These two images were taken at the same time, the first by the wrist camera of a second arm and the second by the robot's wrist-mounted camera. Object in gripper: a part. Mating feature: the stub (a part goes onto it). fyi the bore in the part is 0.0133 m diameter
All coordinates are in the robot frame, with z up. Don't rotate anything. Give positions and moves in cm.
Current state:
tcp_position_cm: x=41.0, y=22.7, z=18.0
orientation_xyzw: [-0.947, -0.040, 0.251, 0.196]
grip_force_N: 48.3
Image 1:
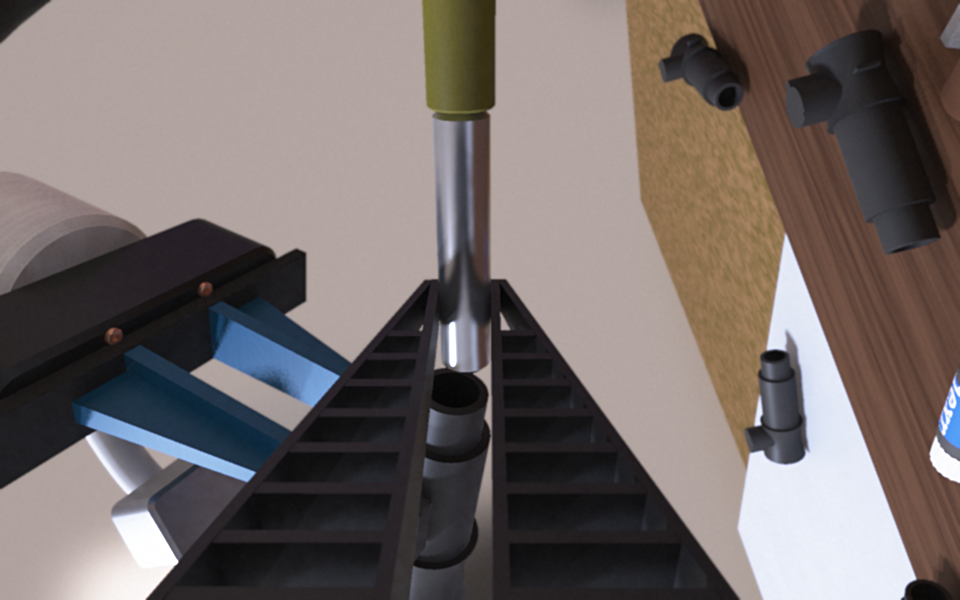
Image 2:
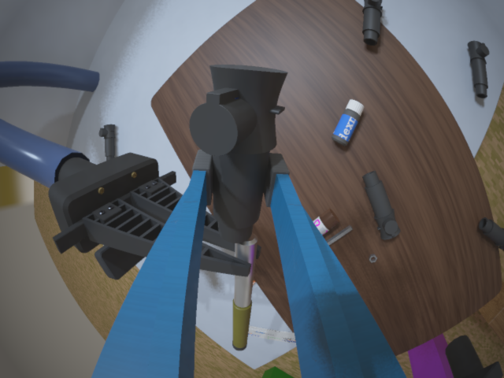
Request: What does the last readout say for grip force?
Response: 48.3 N
